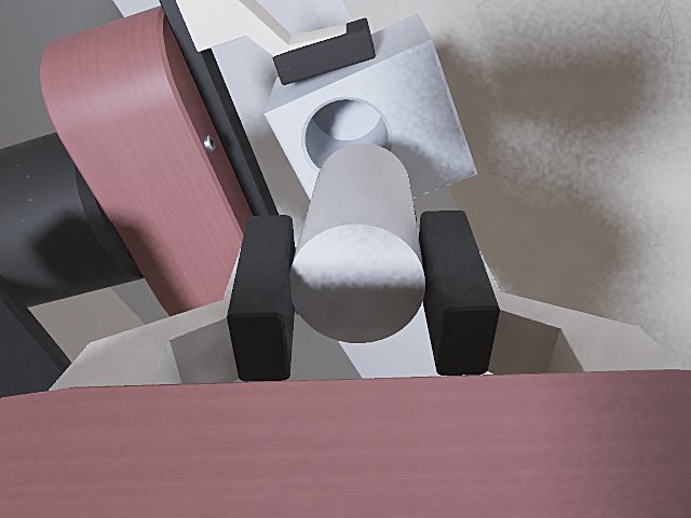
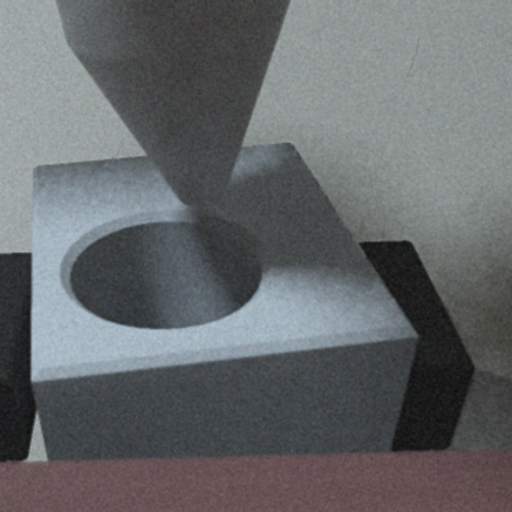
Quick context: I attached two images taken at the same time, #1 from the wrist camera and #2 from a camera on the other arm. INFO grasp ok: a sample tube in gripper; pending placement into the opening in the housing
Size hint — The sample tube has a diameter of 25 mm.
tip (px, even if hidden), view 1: [364, 164]
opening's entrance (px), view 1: [346, 142]
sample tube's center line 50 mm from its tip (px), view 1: [360, 232]
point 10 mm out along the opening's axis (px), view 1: [346, 155]
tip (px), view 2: [202, 193]
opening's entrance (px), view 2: [165, 263]
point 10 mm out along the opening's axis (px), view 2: [162, 196]
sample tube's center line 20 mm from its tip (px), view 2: [179, 37]
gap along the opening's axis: 8 mm
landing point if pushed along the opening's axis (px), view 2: [202, 246]
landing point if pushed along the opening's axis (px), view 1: [363, 153]
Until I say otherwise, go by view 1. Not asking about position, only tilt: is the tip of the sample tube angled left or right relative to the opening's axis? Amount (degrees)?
right, 2°
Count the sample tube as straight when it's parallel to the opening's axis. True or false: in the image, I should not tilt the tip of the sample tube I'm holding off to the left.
False
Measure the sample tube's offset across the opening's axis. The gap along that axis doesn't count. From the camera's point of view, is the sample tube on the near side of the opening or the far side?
The far side.
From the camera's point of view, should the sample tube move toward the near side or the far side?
Toward the near side.
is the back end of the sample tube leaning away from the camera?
no
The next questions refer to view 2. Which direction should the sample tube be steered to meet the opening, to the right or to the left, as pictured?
It should be steered to the left.
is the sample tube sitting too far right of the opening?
yes
